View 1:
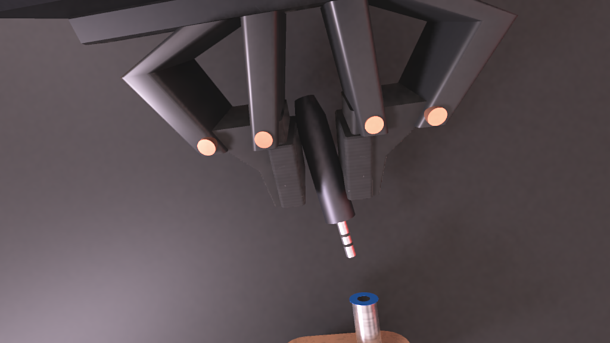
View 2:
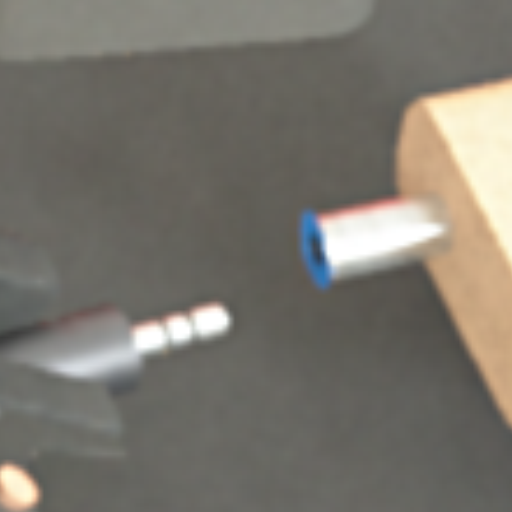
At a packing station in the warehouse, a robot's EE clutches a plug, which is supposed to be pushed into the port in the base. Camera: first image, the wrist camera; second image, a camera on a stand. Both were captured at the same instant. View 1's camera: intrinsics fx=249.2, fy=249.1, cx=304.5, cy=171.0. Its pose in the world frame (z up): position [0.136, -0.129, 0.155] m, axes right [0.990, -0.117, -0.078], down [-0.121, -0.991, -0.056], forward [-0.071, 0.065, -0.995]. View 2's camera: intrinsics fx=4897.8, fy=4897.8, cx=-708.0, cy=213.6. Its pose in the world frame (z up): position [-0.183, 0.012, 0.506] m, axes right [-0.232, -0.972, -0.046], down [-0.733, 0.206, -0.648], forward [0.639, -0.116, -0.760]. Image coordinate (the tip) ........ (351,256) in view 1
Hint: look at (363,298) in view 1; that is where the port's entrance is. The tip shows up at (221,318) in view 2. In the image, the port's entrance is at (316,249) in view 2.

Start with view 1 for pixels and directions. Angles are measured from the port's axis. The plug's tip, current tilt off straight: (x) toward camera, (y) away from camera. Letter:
y

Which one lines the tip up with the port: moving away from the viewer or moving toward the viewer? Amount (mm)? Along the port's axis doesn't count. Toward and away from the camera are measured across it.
toward, 6.8 mm

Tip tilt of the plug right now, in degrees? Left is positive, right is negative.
-9°

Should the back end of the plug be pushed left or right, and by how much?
Right, 9°

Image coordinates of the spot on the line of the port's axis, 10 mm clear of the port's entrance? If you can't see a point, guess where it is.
(359,266)

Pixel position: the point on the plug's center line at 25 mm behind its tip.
(330,187)

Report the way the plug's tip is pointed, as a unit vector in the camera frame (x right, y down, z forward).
[0.29, 0.95, 0.06]

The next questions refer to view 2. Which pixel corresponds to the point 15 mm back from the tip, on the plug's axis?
(108,350)

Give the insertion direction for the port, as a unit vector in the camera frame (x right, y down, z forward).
[0.97, -0.21, 0.12]

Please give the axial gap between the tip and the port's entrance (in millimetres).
11.2 mm

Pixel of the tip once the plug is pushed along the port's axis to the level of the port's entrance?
(314,298)

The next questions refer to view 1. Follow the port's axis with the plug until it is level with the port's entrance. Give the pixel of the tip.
(356,289)

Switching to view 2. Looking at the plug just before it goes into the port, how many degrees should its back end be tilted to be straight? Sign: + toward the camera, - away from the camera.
-12°

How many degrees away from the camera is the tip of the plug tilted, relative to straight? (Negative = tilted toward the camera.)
12°

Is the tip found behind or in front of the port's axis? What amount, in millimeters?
behind, 4.7 mm

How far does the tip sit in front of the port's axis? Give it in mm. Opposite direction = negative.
-4.7
